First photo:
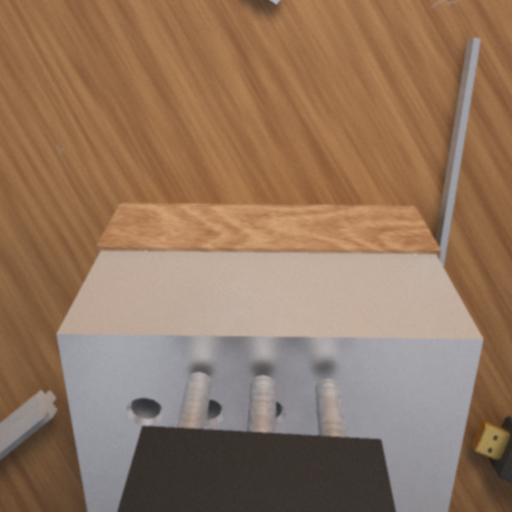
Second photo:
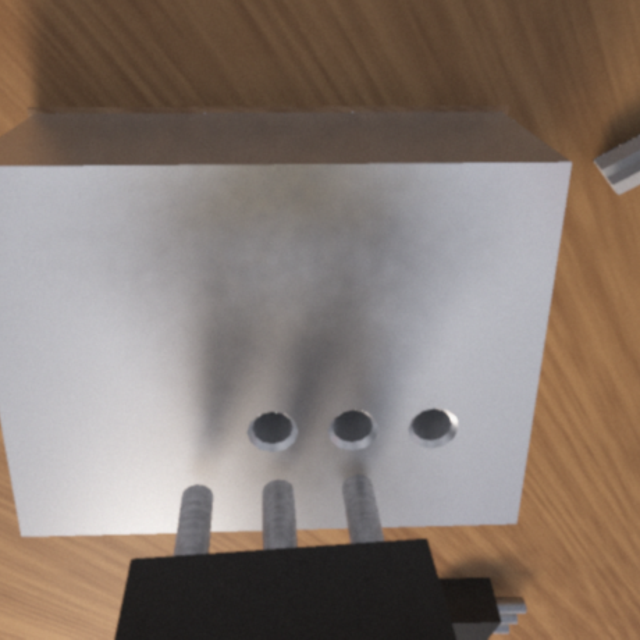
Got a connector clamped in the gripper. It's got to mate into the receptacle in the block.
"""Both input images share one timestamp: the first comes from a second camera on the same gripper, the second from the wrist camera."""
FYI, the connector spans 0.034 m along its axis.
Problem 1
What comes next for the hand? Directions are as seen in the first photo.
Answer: Tilt the connector's rear end 2 deg right, pivoting on its leading end. Move the connector 10.6 mm left and 10.2 mm away from the camera. Then push it straight in.
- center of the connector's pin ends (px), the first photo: (263, 384)
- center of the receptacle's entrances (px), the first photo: (205, 412)
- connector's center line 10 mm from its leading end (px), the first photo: (260, 443)
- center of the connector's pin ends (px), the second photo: (278, 491)
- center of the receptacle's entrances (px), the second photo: (353, 430)
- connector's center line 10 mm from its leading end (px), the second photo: (280, 563)
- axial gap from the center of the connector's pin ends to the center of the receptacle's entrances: 1.6 mm
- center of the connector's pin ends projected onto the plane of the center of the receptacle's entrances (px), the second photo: (278, 481)
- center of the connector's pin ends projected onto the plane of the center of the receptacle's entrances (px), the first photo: (263, 376)
